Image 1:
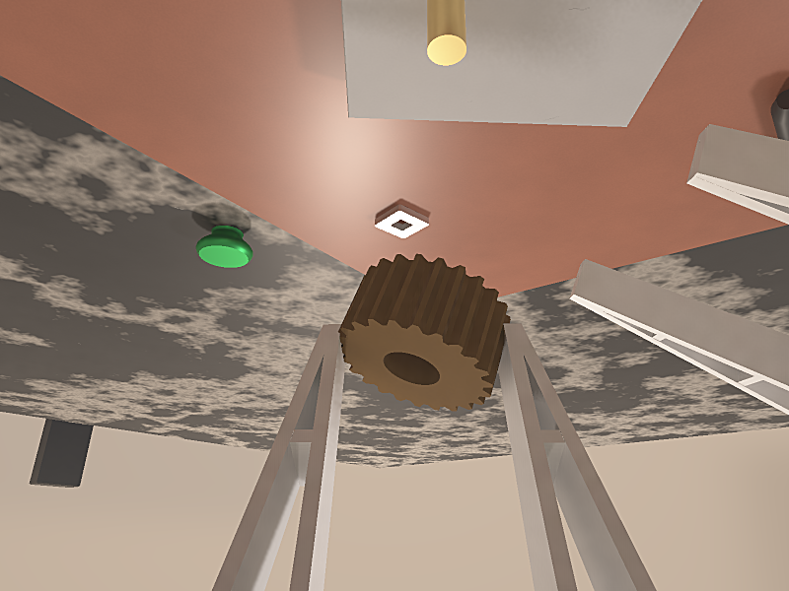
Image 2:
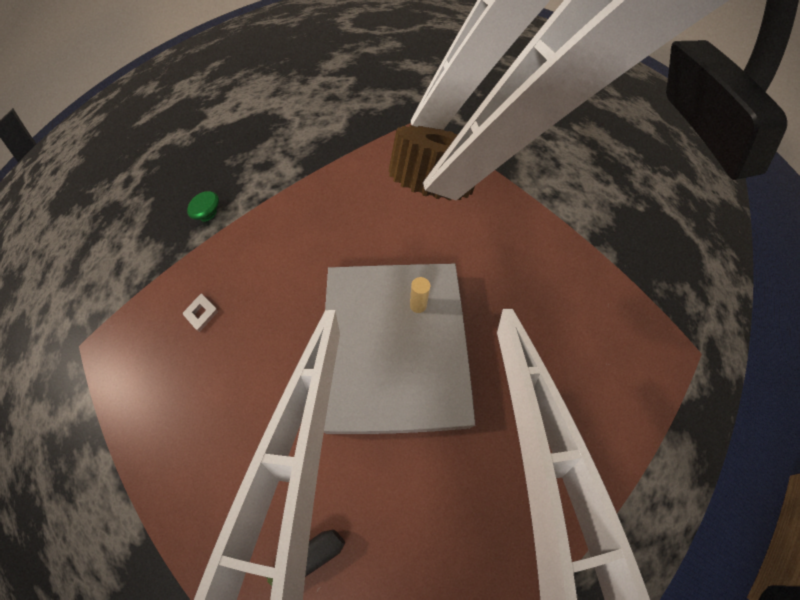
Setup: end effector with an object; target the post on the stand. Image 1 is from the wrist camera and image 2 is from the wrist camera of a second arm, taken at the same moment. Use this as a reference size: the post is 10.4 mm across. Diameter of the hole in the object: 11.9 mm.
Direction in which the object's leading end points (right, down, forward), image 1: [0.33, -0.77, 0.55]
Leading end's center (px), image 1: [434, 305]
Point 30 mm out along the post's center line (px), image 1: [448, 142]
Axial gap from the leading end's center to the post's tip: 73 mm
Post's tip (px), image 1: [446, 50]
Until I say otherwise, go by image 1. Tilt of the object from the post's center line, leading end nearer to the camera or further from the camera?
Further
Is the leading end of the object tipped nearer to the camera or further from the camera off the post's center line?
Further
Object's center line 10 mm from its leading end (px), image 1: [420, 343]
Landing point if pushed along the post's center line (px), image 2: [420, 279]
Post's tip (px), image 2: [420, 285]
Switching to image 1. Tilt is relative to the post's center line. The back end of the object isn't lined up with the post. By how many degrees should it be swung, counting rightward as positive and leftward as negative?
+16°
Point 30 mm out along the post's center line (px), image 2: [424, 253]
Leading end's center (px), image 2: [431, 179]
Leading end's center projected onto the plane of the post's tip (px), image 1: [432, 50]
